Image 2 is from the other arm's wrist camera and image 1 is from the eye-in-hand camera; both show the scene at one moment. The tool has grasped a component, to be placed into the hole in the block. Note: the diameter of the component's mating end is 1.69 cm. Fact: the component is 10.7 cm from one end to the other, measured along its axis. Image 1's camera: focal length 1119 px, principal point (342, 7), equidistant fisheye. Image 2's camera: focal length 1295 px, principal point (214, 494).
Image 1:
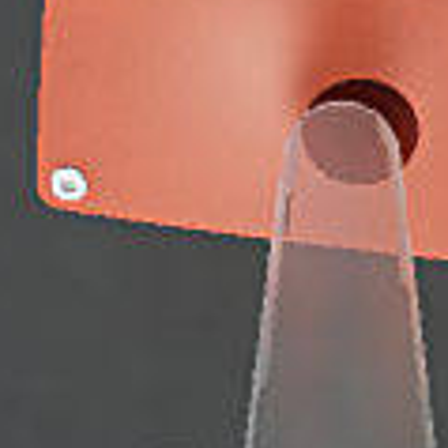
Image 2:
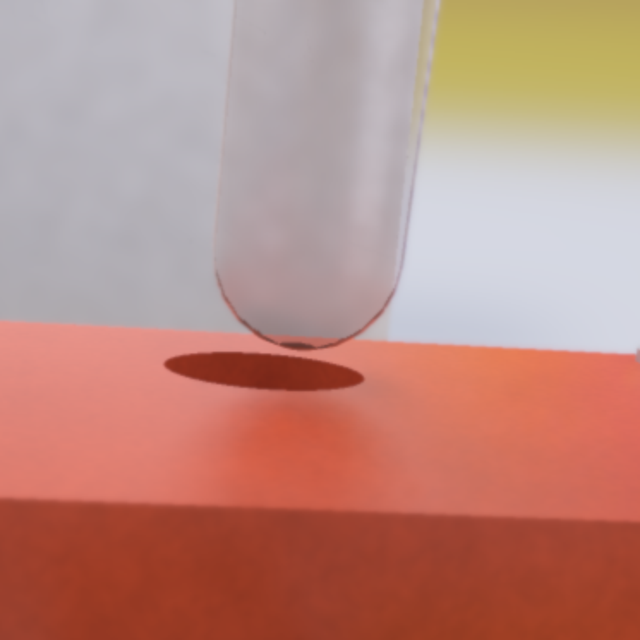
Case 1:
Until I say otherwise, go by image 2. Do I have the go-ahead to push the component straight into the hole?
No. Swing the component's rear end 3 degrees to the far side, pivoting on its tip. Move the component 2.8 mm left and 0.6 mm to the near side. Then slide it straight in.
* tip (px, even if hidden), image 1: (341, 138)
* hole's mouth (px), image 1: (360, 132)
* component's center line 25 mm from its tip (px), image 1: (341, 209)
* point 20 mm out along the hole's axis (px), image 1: (363, 195)
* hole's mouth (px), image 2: (263, 370)
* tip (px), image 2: (297, 346)
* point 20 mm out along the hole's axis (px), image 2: (281, 140)
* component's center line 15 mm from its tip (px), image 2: (316, 176)
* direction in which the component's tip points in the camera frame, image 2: [-0.09, 0.94, 0.33]
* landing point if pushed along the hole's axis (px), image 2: (295, 371)
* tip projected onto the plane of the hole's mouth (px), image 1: (341, 131)

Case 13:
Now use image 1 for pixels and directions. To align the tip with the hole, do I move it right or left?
right
